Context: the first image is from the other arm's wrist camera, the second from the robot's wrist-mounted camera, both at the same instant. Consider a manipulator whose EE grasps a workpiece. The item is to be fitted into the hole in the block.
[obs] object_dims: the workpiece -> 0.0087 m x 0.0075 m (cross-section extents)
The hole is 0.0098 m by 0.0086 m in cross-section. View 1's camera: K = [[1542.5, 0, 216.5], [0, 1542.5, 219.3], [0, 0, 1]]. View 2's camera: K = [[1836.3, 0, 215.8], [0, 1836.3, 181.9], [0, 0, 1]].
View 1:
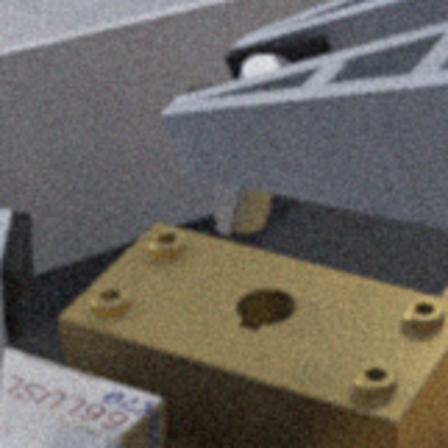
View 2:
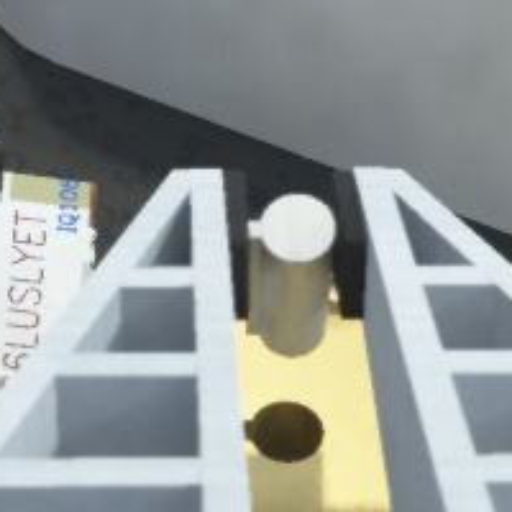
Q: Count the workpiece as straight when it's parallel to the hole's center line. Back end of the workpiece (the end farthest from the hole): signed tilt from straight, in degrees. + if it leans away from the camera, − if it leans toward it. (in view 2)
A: -16°
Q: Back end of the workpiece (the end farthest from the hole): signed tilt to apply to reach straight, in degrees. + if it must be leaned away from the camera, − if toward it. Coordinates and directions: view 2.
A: 16°
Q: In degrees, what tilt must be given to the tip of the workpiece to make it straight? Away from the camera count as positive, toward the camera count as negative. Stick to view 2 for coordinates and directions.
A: -16°
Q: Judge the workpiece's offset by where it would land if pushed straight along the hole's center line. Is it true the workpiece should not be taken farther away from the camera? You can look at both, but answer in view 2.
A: Yes
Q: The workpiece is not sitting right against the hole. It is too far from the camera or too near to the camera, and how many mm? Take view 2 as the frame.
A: Too far from the camera, by 3.2 mm.
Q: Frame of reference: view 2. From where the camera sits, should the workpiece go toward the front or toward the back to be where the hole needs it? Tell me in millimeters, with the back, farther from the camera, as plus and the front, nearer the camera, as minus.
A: -3.2 mm
